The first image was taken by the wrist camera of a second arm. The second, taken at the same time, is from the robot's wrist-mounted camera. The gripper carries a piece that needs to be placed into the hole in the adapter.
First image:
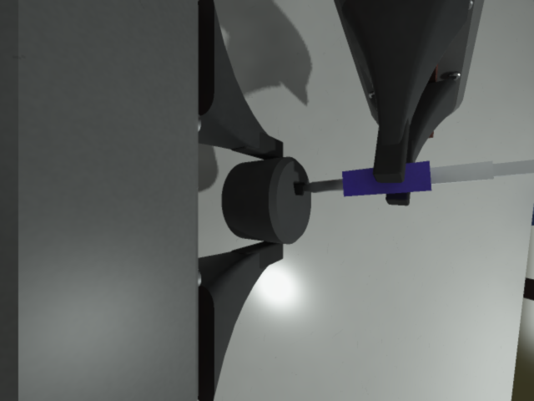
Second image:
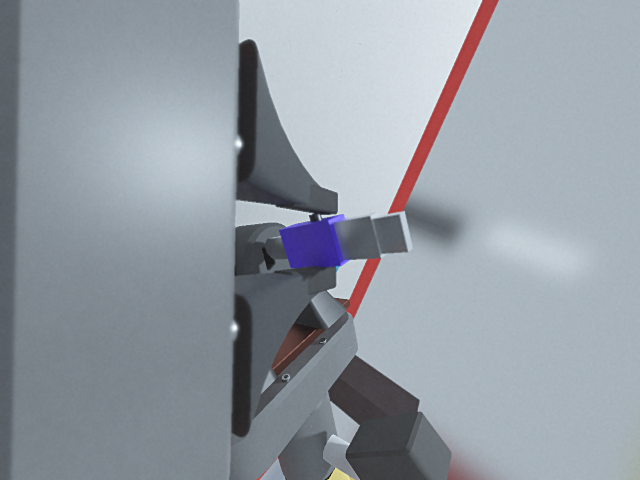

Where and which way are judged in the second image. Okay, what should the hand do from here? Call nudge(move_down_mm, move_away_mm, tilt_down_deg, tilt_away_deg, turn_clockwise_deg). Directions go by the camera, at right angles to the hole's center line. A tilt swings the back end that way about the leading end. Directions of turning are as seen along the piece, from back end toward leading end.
nudge(4.7, 1.6, 3, 5, 2)
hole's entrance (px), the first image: (299, 188)
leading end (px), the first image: (304, 188)
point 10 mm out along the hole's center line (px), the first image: (319, 187)
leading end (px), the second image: (267, 248)
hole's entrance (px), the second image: (269, 257)
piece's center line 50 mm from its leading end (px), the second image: (344, 239)
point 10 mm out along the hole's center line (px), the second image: (282, 257)
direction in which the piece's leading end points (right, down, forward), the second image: [-0.74, 0.10, 0.67]
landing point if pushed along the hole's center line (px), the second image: (266, 248)
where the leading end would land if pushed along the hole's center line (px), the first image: (303, 188)
